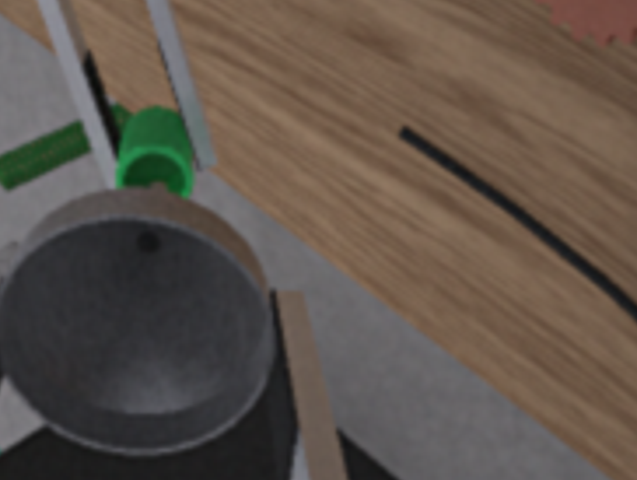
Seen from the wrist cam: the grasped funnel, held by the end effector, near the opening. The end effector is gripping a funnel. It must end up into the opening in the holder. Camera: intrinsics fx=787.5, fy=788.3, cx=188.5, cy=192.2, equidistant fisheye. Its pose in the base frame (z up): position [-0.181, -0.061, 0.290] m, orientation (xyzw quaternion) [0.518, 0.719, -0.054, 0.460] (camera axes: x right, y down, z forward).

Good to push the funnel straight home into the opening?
Not yet. Tilt the funnel's back end 2.3° right and 3.1° to the far side, pivoting on its tip. Shift the funnel 3.4 mm to the far side. Then slide it straight in.
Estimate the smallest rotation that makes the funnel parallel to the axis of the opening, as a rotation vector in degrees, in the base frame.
[-2, 2, -3]
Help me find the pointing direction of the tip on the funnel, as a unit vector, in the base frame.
[0.26, -0.67, -0.70]
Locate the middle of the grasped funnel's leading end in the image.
(157, 192)
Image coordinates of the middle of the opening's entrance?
(154, 181)
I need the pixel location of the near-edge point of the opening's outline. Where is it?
(156, 152)
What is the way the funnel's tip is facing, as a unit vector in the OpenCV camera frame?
[0.03, -0.38, 0.93]
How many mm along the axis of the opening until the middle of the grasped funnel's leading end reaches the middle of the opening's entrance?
12.9 mm
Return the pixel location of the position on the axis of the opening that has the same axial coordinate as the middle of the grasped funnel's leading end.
(152, 205)
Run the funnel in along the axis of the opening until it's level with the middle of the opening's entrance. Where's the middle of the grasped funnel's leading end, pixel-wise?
(159, 169)
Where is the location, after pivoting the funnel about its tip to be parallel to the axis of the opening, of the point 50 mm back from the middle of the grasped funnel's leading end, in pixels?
(148, 320)
